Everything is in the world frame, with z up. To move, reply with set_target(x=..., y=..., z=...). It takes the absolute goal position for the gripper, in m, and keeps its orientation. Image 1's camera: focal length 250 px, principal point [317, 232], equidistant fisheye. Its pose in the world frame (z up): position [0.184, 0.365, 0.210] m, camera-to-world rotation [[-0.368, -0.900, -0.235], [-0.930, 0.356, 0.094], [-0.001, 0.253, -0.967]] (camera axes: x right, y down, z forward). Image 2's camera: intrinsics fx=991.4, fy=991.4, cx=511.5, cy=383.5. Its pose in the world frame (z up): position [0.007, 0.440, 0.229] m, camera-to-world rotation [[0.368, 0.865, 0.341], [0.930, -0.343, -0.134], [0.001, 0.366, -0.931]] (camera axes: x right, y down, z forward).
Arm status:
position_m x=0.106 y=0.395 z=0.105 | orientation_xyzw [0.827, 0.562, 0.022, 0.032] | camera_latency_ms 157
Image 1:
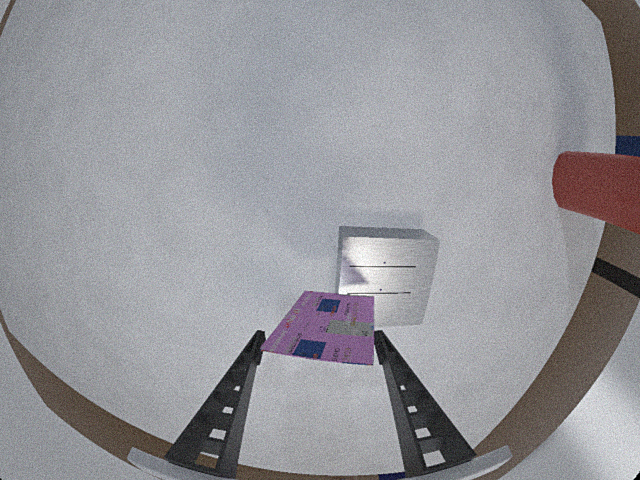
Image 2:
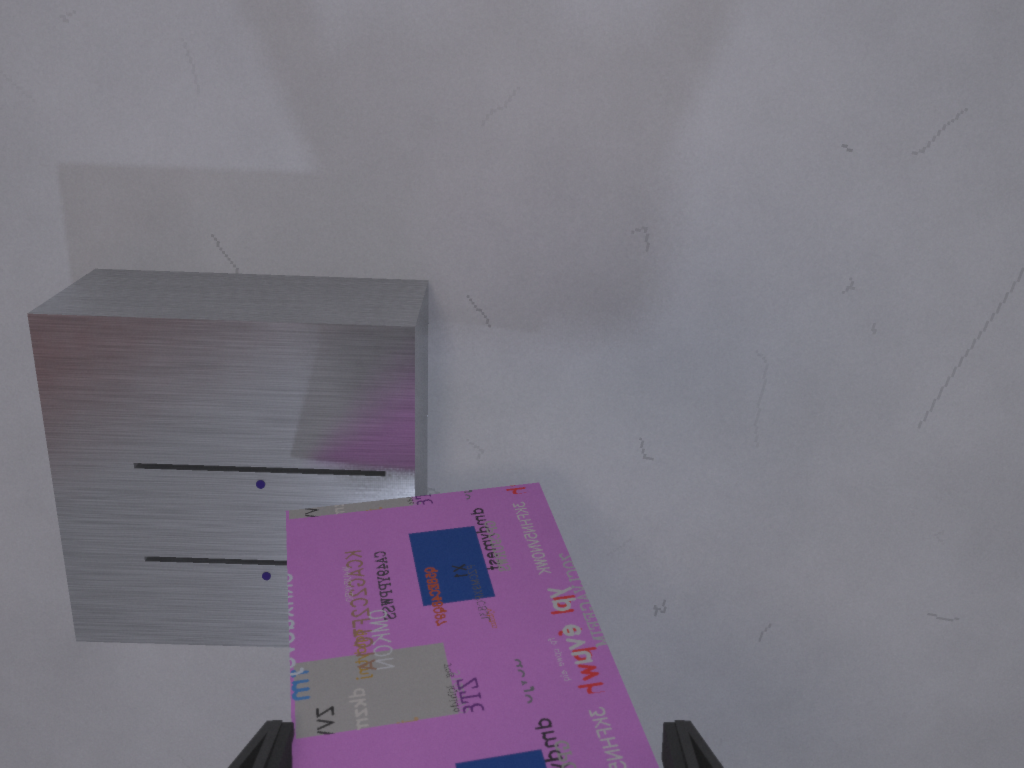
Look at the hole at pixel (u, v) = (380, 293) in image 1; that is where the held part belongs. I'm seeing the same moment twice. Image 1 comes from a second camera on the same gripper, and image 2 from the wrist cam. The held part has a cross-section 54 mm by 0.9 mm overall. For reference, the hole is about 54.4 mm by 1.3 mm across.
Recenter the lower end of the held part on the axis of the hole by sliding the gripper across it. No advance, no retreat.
set_target(x=0.090, y=0.365, z=0.105)
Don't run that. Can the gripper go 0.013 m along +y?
set_target(x=0.106, y=0.408, z=0.105)
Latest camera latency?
157 ms
